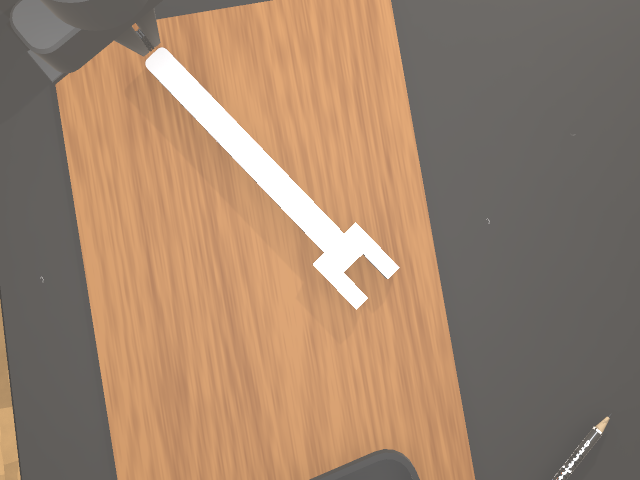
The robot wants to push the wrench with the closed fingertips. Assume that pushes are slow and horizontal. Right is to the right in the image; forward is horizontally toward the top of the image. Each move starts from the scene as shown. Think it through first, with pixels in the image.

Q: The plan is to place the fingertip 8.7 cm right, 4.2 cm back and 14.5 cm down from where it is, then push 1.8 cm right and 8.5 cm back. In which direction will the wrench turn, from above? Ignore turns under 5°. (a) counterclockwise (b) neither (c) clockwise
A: Center of mass: (275, 182)
Path: (292, 147) to (315, 253)
Looking along the push, its line passes 1.9 cm left of the center of mass.
Pushing on the left turns it clockwise.
Answer: c

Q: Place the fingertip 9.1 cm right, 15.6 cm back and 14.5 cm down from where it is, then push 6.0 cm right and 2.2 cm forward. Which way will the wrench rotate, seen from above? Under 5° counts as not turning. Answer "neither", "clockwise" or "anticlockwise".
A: Center of mass: (275, 182)
Path: (297, 289) to (372, 261)
Looking along the push, its line passes 8.6 cm right of the center of mass.
Pushing on the right turns it counterclockwise.
Answer: anticlockwise

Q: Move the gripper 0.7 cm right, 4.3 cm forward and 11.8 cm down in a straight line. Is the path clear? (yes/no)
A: Path of the gripper's tip: (149, 46) to (189, 33)
Height above the table: 15.0 cm to 3.2 cm
Nothing is in the way.
Answer: yes
